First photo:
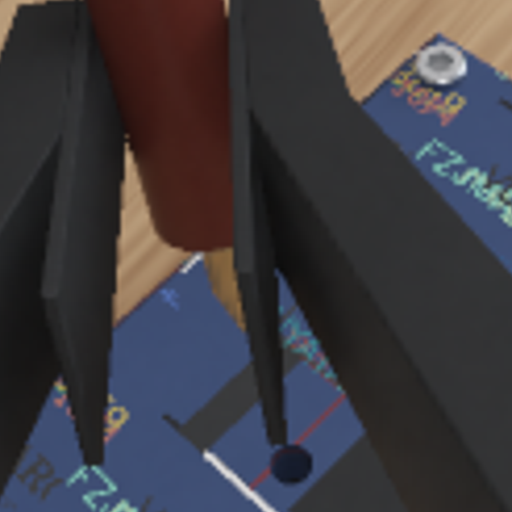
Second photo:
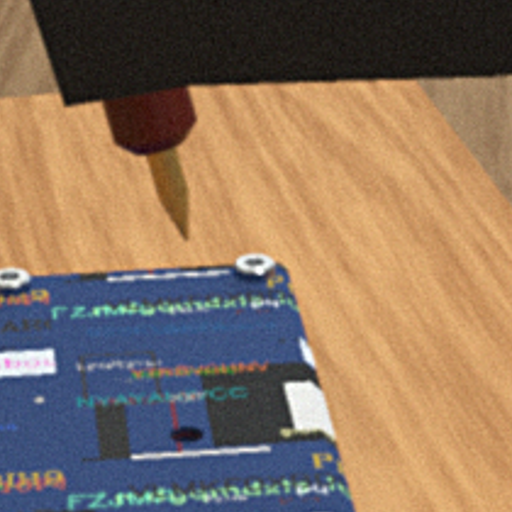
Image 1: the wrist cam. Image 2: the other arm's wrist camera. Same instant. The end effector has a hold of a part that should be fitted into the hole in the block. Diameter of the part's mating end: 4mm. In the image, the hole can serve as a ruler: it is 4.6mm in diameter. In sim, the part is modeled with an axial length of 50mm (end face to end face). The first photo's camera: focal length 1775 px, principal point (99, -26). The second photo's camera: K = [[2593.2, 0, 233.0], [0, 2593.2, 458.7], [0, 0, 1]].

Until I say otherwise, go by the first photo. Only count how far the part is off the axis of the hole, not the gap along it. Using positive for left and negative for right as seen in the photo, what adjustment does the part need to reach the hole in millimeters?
-1 mm

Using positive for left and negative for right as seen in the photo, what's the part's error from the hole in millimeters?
+1 mm

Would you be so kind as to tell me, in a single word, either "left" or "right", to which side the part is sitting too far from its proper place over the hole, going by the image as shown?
left

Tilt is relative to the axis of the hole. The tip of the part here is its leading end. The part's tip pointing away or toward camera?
toward

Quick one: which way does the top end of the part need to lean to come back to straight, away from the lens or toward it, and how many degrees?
Toward the lens, 15°

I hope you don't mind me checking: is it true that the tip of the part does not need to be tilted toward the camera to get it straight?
Yes

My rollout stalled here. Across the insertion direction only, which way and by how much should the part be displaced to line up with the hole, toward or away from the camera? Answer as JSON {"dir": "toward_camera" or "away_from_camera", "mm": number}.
{"dir": "away_from_camera", "mm": 1}

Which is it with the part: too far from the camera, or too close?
Too close to the camera, 1 mm.
